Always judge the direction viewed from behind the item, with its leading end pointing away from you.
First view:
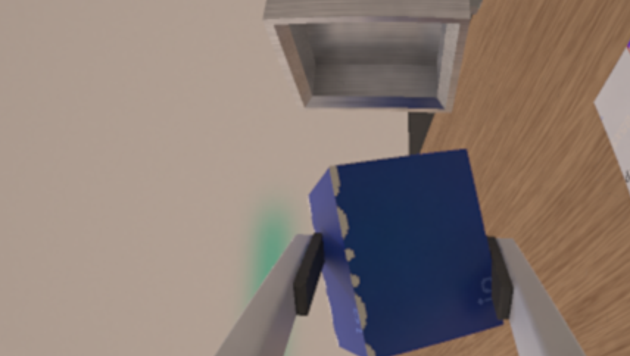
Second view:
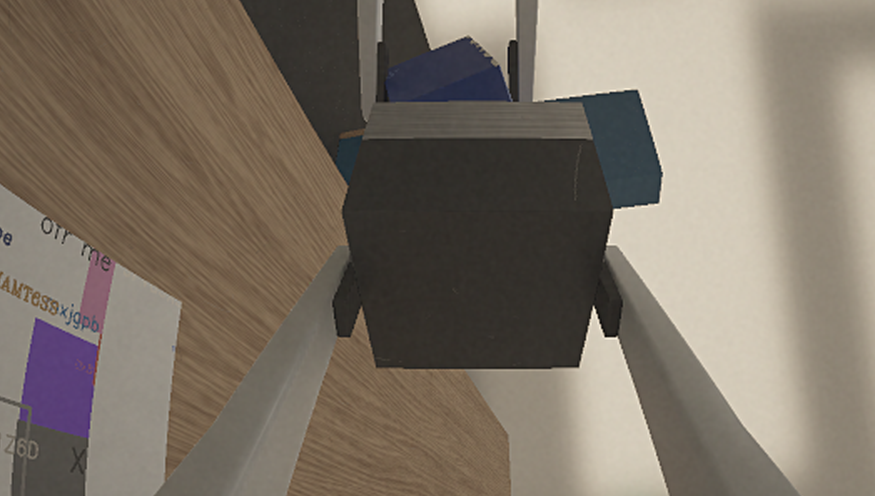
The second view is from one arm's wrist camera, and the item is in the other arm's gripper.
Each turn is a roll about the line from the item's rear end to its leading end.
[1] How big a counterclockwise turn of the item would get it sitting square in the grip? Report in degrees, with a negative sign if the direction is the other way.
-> 19

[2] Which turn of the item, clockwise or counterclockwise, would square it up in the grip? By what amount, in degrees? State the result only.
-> 19° counterclockwise
